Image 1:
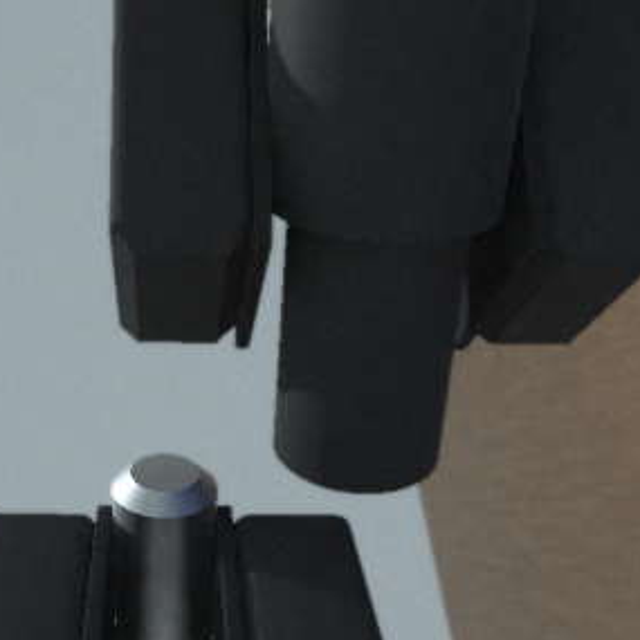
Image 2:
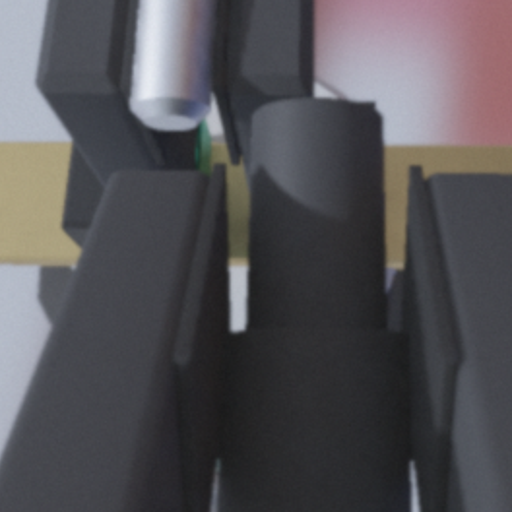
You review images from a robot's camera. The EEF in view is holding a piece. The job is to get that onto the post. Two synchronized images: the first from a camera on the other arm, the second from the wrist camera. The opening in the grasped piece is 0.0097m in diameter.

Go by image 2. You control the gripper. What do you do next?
Move the piece 16.2 mm left and 4.7 mm farther from the camera. Then push it straight on.
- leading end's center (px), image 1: (354, 450)
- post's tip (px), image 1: (164, 472)
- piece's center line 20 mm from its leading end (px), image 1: (376, 233)
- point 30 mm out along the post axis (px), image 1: (166, 118)
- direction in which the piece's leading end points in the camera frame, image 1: [-0.01, 0.88, 0.48]
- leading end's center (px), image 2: (318, 116)
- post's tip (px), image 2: (170, 122)
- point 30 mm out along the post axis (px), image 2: (149, 411)
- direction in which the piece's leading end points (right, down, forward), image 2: [0.01, -0.92, 0.38]
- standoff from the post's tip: 0.1 mm
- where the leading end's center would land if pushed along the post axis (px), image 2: (318, 115)
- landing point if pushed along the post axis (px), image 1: (354, 451)
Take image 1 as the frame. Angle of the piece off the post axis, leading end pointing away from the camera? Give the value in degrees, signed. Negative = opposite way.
0
